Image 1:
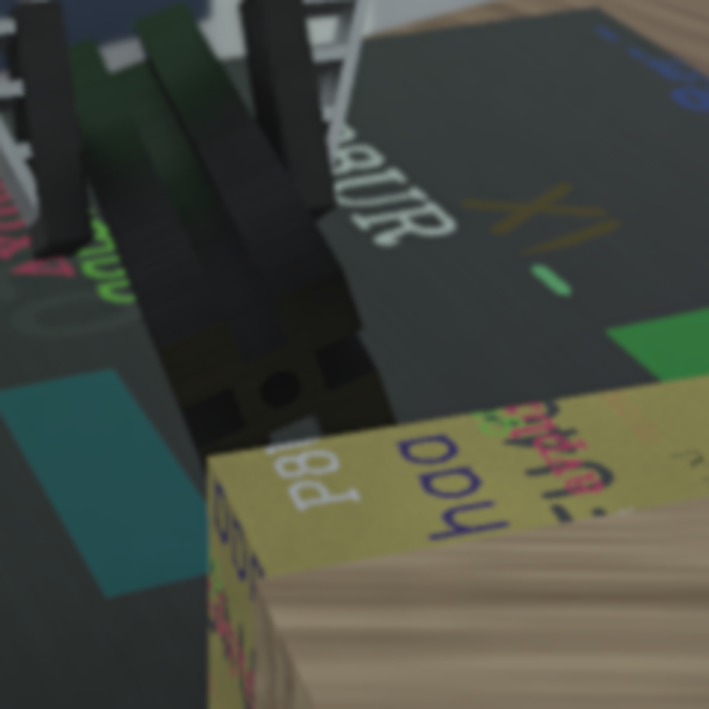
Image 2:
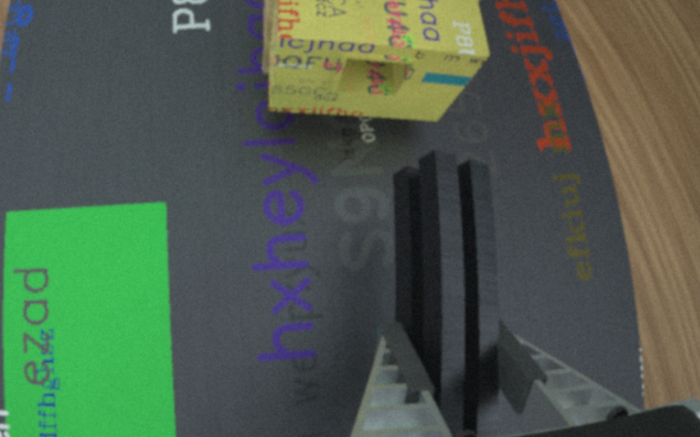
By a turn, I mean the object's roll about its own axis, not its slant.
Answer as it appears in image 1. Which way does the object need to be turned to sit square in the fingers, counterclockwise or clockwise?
clockwise
